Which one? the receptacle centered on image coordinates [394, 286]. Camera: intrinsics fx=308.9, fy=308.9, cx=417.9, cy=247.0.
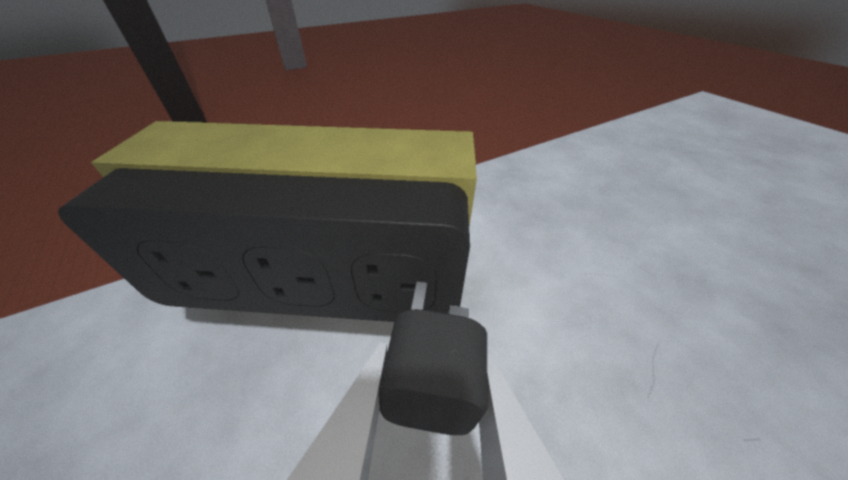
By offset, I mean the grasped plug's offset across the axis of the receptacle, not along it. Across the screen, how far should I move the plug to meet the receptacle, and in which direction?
22 mm to the left

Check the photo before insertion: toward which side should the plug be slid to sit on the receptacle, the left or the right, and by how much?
The left, 22 mm

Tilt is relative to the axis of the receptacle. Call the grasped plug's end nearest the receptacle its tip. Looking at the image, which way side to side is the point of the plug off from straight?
Right

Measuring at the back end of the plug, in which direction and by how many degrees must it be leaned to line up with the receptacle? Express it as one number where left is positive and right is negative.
-4°

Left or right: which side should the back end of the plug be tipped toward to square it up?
Right

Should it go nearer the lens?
No

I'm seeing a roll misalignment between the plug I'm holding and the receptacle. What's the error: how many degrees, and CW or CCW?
4° CW

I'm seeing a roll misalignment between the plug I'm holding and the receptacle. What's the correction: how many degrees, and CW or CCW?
4° CCW
